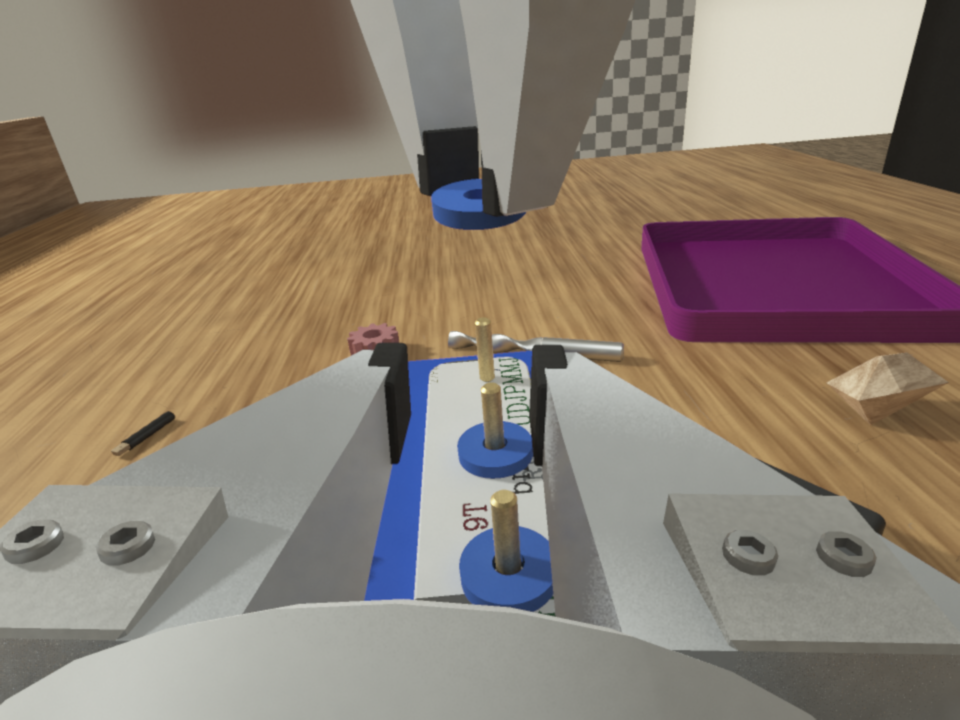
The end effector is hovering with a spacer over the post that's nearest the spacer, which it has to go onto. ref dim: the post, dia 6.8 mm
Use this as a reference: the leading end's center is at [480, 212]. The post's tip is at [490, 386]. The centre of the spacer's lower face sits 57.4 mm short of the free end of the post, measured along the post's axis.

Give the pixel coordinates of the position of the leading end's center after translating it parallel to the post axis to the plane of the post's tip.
[492, 385]

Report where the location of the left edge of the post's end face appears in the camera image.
[483, 386]

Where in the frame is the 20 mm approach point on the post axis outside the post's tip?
[486, 331]

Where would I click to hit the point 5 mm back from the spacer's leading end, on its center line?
[478, 194]

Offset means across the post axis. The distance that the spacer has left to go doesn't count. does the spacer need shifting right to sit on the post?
no

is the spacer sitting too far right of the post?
yes

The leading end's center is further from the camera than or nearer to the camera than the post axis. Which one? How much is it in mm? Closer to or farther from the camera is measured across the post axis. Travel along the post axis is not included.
Further, 0.5 mm

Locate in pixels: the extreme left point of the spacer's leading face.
[433, 215]

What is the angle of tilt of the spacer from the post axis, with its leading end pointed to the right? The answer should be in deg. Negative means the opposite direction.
-1

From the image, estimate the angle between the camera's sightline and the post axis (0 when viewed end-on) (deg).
59 degrees

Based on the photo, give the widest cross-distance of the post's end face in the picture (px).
15 px

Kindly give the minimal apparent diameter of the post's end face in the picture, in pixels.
8 px

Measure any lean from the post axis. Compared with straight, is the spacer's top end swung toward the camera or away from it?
The top end is swung toward the camera.

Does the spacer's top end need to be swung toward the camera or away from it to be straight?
The top end needs to be swung away from the camera.

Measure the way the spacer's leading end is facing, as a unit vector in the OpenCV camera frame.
[0.05, 0.82, 0.57]
